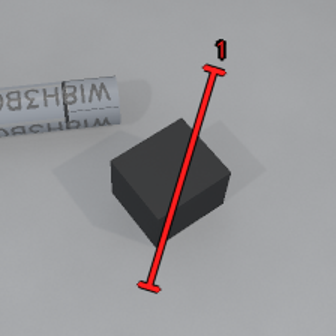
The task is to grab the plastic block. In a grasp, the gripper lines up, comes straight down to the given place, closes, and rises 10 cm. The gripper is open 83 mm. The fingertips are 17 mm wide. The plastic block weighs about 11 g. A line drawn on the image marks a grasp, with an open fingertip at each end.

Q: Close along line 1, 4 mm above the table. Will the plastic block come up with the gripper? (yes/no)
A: yes
